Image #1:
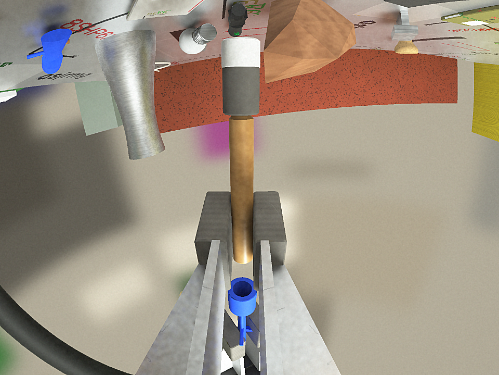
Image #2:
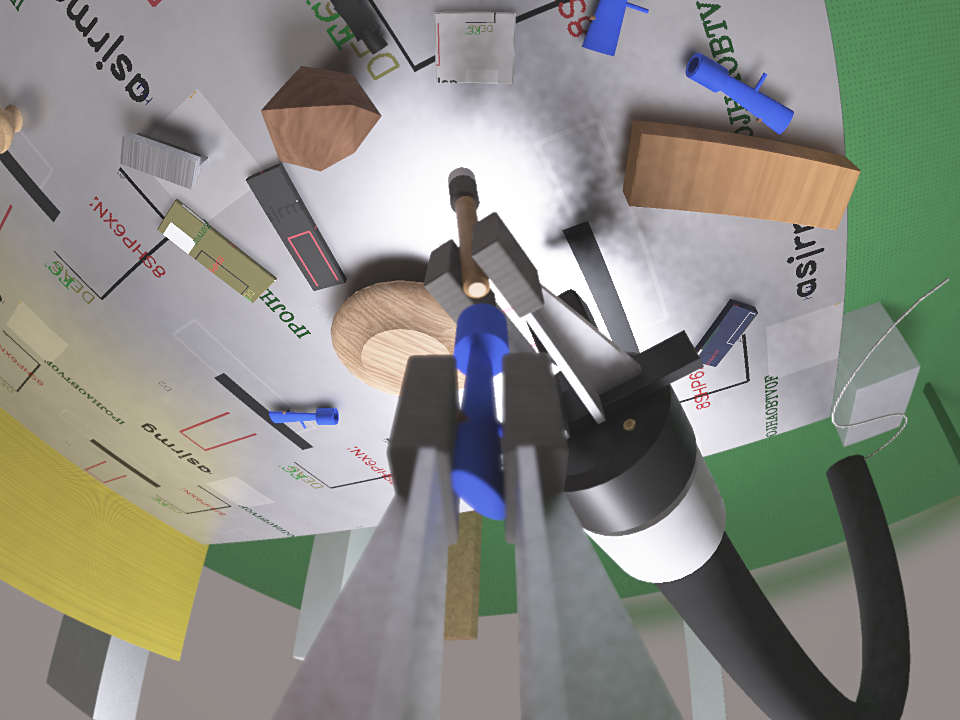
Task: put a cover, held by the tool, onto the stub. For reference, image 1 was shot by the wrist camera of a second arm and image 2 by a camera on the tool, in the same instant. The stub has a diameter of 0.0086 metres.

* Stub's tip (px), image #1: (243, 260)
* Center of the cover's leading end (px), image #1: (242, 288)
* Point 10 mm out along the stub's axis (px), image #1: (243, 276)
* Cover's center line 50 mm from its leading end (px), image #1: (241, 329)
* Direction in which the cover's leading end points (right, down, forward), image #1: [0.03, -0.82, -0.57]
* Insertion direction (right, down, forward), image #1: [0.00, -0.92, -0.38]
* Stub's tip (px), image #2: (477, 289)
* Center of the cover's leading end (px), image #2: (481, 325)
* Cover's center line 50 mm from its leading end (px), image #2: (480, 448)
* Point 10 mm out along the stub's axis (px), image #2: (480, 309)
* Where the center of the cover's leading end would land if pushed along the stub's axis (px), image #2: (476, 285)
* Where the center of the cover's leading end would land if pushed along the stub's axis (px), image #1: (241, 257)
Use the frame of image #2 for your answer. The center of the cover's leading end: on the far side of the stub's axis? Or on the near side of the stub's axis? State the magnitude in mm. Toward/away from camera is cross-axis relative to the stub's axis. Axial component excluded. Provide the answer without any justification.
Near side, 1.7 mm
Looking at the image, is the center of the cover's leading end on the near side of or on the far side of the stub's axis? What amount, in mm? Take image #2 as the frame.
Near side, 1.7 mm
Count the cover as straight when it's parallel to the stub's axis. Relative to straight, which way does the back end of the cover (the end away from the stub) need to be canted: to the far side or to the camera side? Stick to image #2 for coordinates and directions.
Far side
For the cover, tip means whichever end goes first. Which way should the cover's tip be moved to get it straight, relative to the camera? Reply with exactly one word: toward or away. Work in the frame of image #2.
toward
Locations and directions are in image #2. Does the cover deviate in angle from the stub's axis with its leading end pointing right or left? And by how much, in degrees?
Right, 4.3°
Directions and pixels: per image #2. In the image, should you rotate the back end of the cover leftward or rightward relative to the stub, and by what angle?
Rightward, 4.3°
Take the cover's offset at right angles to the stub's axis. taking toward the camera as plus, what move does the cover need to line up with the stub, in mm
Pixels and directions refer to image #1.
+1.6 mm
